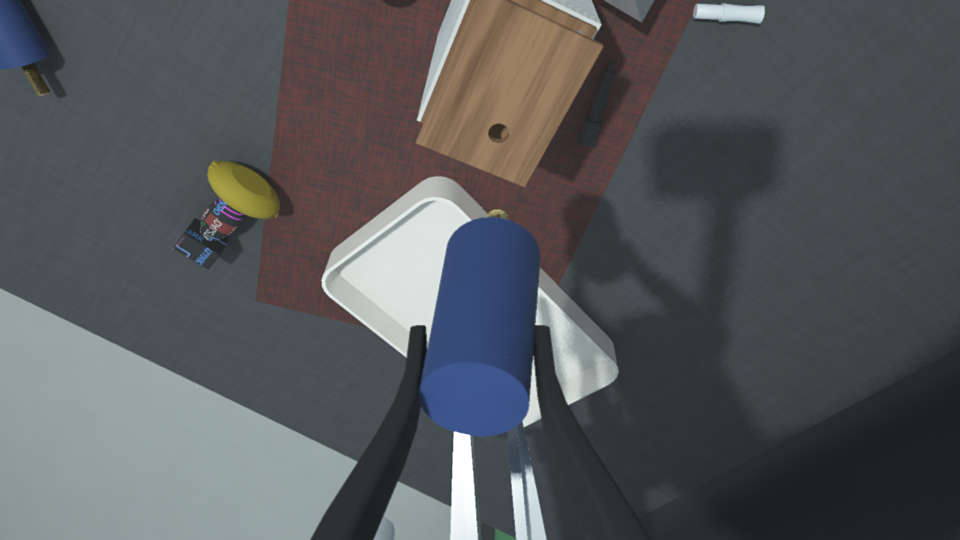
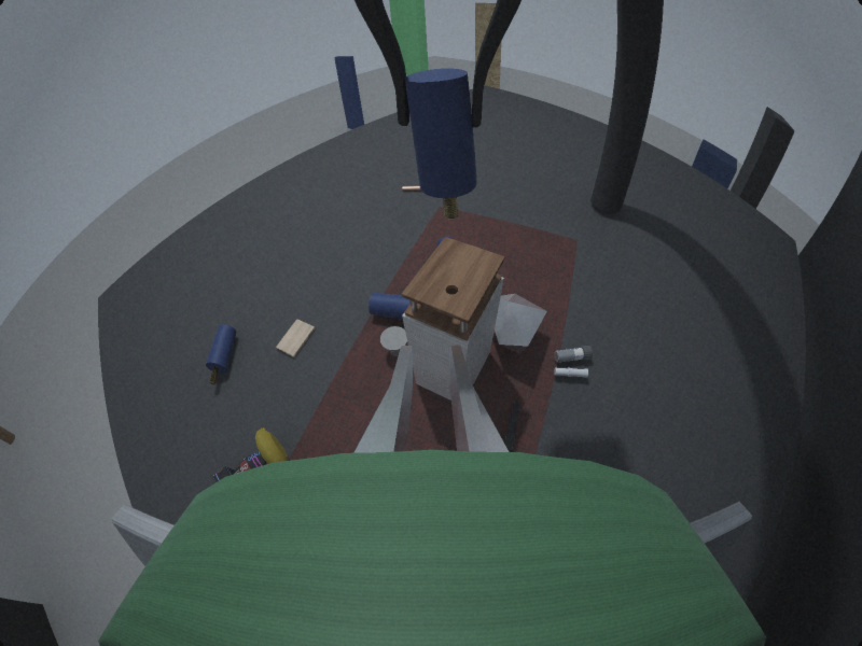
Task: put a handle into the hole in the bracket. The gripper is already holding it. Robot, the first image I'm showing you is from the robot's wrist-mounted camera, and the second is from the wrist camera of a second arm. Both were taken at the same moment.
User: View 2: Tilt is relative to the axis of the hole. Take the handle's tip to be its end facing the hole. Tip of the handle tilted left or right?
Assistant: Right

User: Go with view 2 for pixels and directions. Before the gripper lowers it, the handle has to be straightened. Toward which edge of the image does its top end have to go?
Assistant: Right

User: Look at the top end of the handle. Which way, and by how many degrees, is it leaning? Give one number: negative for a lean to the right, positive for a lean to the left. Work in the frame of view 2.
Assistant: +3.9°
